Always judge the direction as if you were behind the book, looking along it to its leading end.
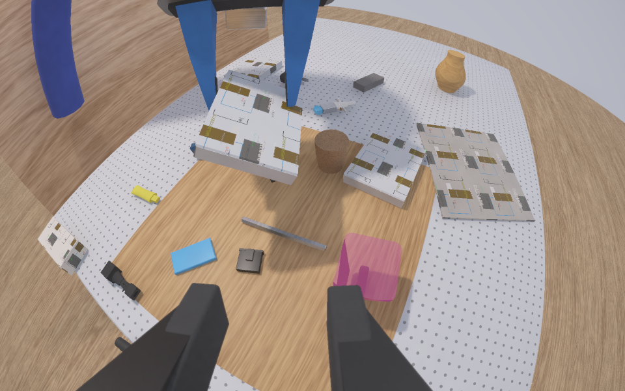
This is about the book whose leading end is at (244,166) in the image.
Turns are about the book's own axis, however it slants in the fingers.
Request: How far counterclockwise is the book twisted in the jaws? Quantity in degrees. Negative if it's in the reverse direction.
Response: +22
